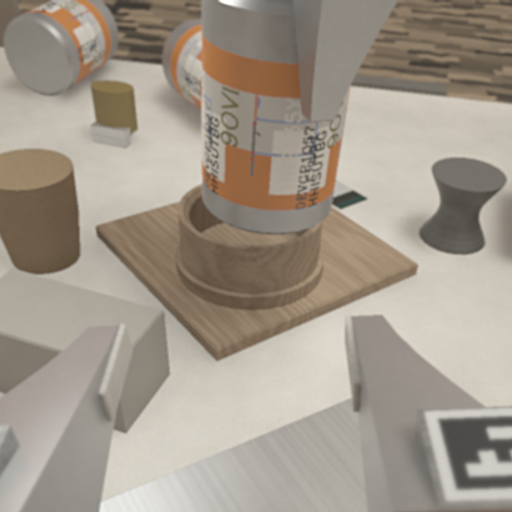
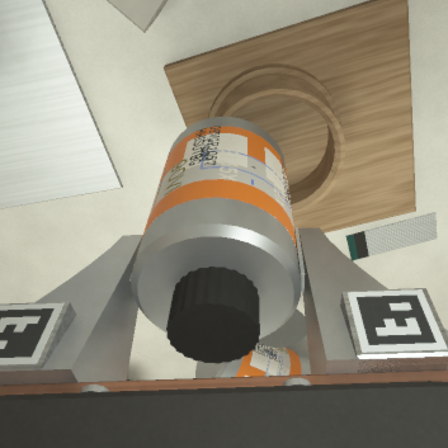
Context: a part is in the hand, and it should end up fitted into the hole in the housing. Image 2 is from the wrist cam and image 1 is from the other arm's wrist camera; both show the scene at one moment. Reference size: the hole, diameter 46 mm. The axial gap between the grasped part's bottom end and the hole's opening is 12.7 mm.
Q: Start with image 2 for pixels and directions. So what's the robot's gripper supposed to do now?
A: Shift the part 19.2 mm right and 2.3 mm to the far side. Then guide it straight in.
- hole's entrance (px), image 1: (251, 209)
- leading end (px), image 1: (267, 203)
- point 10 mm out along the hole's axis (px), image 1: (251, 183)
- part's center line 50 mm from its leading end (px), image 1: (279, 42)
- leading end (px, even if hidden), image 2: (226, 172)
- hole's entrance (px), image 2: (277, 159)
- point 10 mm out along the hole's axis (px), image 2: (278, 171)
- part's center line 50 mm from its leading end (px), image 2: (219, 261)
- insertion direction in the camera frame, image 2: [-0.03, -0.64, 0.77]
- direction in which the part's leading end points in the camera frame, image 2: [-0.01, -0.66, 0.75]
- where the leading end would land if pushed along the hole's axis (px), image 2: (227, 157)
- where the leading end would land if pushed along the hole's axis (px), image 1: (265, 236)
